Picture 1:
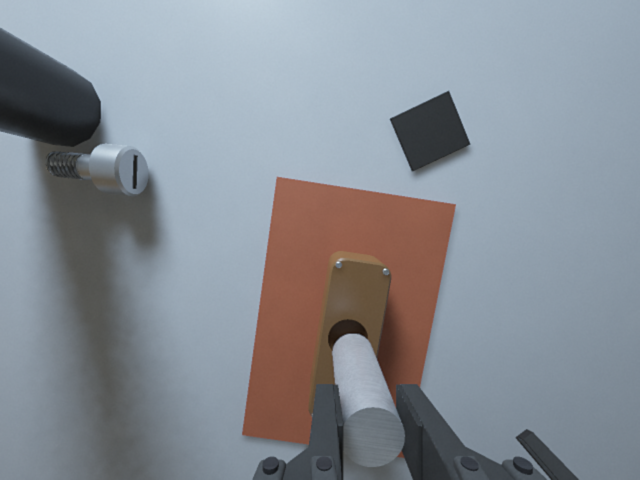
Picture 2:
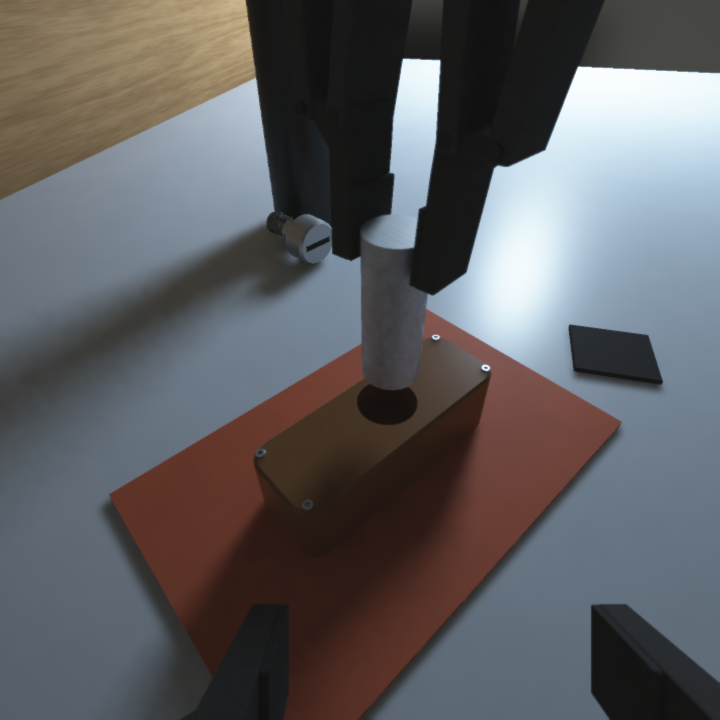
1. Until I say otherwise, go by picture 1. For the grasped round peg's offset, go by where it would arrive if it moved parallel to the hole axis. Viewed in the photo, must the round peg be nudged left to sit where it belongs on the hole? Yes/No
Yes
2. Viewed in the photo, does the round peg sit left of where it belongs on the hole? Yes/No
No
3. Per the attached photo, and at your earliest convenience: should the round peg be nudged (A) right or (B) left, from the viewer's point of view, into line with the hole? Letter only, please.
B
